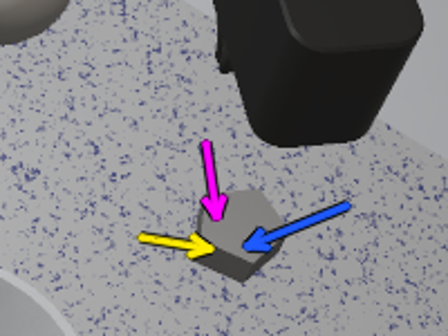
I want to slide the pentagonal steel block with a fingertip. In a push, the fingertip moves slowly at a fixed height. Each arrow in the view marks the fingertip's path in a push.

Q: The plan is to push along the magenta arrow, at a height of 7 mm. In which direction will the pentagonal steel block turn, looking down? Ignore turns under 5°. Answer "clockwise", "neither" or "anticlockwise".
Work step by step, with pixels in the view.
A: The push goes from (206, 143) to (216, 216).
In the view, it goes mostly down.
The center of mass is at (236, 233).
The push's line passes left of the center of mass.
Pushing down, left of the center of mass, turns it counterclockwise.
Answer: anticlockwise
